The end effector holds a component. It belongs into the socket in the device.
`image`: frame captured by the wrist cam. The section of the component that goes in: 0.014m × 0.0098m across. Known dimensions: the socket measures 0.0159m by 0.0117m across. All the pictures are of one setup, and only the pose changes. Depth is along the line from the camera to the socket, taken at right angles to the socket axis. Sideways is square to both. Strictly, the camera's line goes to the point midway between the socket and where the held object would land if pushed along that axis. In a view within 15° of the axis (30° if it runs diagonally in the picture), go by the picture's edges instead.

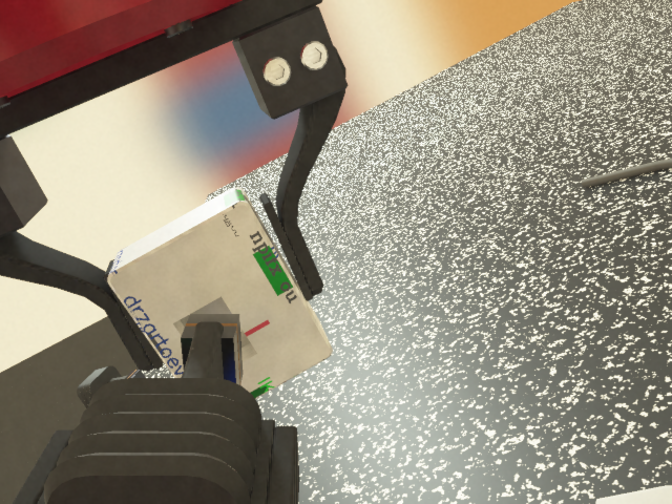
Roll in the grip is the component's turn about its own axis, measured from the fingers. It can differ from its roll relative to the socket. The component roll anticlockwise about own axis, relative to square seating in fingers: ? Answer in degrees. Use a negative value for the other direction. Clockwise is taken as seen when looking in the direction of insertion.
-1
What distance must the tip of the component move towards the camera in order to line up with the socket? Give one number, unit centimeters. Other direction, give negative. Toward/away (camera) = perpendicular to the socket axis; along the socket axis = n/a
-0.3
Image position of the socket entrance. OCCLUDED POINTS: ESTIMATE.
(216, 339)
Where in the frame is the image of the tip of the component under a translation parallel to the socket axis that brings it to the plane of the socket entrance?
(216, 324)

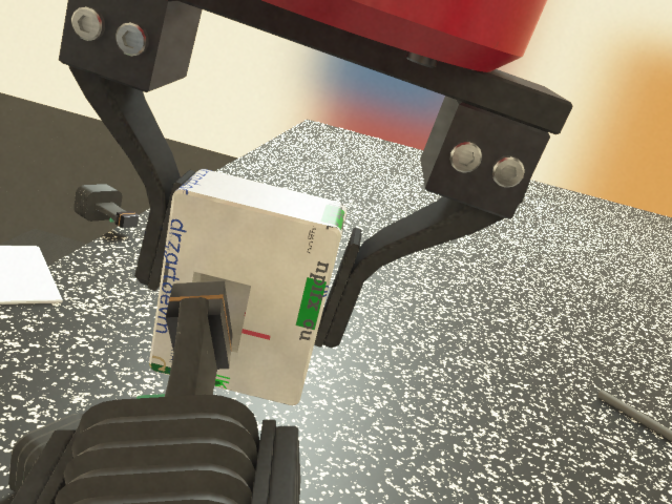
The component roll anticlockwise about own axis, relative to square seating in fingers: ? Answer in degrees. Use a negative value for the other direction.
0
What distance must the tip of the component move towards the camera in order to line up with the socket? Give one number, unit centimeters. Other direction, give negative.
-0.2
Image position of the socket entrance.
(216, 313)
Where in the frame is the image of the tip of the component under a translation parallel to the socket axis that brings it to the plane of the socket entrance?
(208, 300)

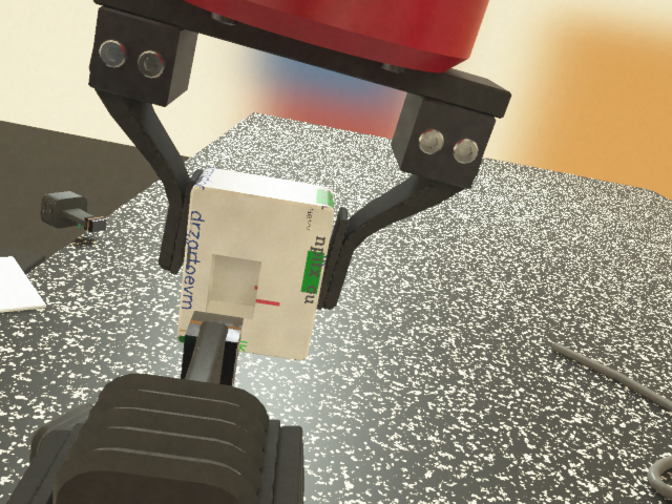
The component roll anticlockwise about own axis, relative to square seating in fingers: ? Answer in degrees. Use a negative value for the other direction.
-11
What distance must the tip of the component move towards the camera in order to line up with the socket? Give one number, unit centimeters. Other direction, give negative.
-0.1
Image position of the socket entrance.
(233, 287)
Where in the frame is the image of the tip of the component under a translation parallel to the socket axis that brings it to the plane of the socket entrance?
(233, 284)

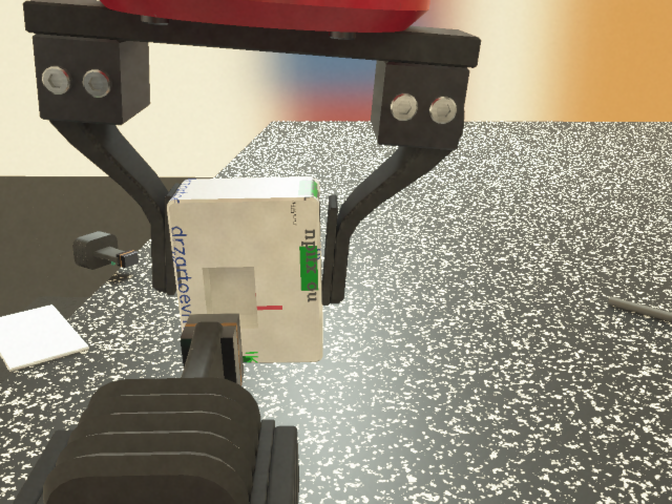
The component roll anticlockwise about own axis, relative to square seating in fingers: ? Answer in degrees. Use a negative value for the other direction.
0
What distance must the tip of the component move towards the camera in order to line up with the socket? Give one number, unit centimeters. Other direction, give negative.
0.0
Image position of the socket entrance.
(230, 298)
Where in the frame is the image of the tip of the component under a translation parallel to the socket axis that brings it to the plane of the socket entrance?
(230, 298)

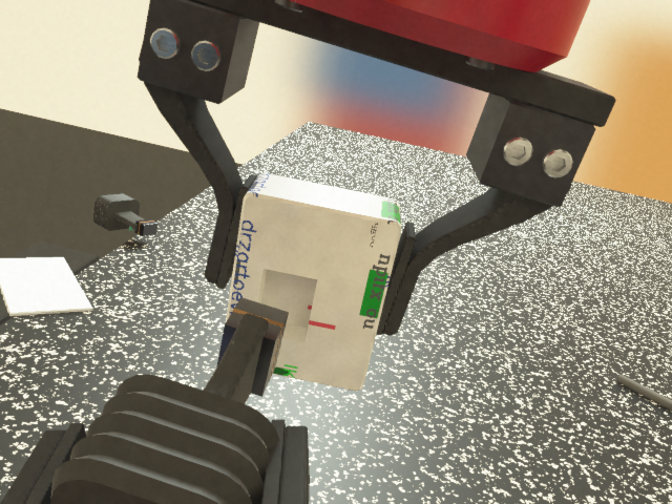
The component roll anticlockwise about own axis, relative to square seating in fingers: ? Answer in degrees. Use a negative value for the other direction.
-14
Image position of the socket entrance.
(284, 306)
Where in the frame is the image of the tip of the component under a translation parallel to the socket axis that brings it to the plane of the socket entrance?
(269, 303)

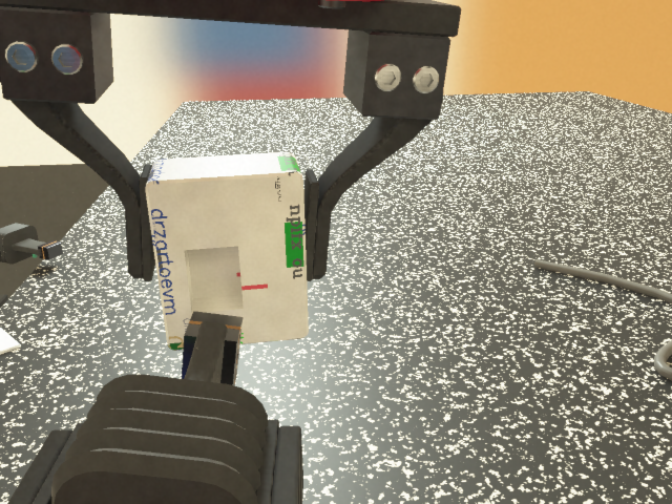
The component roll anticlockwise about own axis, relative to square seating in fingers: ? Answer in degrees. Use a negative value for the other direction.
-9
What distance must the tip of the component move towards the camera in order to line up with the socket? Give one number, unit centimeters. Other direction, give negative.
0.5
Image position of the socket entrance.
(214, 280)
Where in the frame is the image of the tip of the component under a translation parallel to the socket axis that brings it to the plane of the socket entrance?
(216, 299)

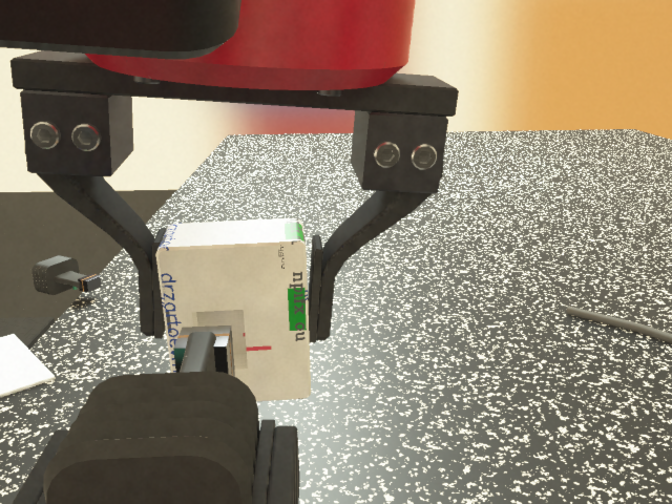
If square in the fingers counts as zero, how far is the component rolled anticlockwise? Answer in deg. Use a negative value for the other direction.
0
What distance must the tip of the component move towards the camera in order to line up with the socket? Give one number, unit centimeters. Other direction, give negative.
-0.7
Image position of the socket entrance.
(220, 341)
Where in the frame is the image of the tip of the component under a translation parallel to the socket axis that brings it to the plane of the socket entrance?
(217, 313)

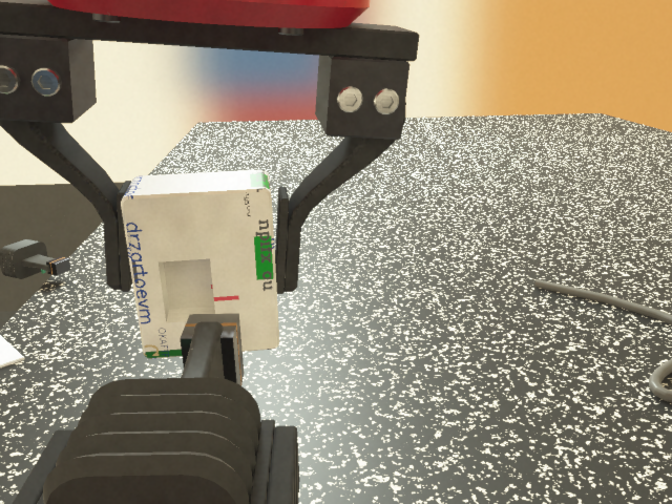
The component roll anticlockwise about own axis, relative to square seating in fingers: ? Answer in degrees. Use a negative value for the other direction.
0
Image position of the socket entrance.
(187, 291)
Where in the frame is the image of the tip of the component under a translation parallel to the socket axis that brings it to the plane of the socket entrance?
(221, 290)
